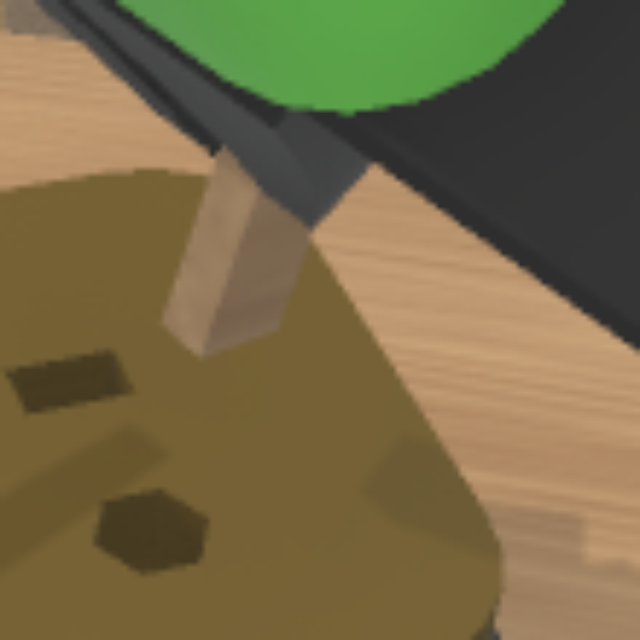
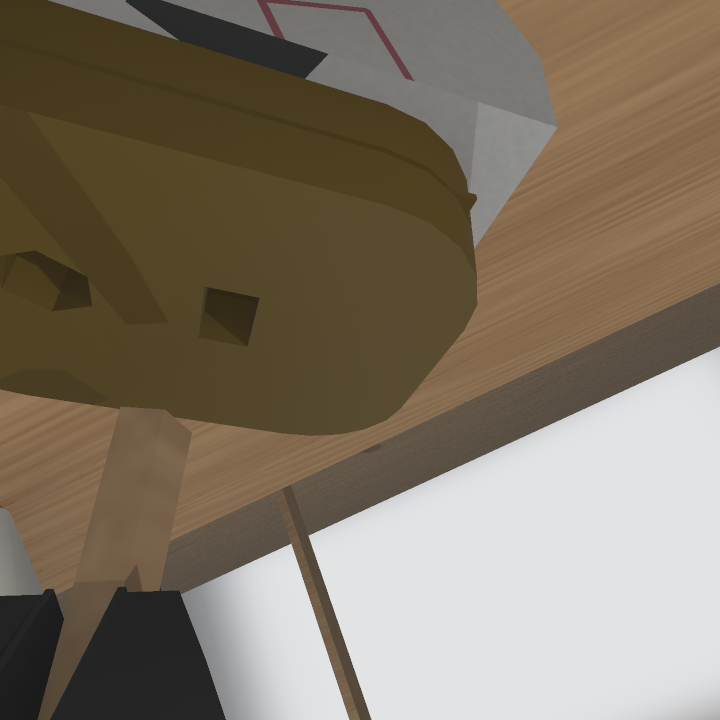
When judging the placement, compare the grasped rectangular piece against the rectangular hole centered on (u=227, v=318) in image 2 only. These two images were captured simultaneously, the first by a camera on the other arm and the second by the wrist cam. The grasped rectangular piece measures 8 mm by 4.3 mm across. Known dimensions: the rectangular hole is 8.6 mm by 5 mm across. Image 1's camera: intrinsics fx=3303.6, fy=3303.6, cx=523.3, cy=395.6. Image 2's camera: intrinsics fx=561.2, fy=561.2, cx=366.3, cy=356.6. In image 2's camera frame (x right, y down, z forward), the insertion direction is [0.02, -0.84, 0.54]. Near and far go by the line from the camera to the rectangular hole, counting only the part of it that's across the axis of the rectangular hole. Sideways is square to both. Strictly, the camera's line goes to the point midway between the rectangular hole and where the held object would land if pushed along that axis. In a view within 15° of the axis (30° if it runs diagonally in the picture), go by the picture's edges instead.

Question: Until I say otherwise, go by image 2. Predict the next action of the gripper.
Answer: Swing the grasped rectangular piece's back end 9.7° toward the viewer, pivoting on its tip. Roll it 19.0° clockwise, as seen from its back end. Move the grasped rectangular piece 4.3 mm to the right and 9.4 mm toward the viewer. Then push it straight in.
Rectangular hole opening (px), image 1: (70, 381)
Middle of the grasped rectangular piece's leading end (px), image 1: (219, 326)
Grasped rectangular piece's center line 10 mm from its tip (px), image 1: (256, 220)
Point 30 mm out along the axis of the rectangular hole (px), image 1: (105, 61)
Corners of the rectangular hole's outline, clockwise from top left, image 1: (3, 370), (112, 349), (136, 392), (27, 414)
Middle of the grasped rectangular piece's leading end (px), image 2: (158, 420)
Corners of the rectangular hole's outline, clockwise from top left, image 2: (204, 286), (259, 297), (247, 346), (198, 337)
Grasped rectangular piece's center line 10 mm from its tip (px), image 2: (134, 522)
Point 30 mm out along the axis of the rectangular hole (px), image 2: (158, 672)
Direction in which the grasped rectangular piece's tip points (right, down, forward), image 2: [0.08, -0.92, 0.39]
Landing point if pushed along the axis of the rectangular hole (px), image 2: (173, 357)
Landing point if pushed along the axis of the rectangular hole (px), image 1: (208, 401)
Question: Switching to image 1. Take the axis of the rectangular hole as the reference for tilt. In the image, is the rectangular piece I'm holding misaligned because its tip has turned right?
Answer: No
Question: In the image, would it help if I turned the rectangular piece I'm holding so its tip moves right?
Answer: Yes
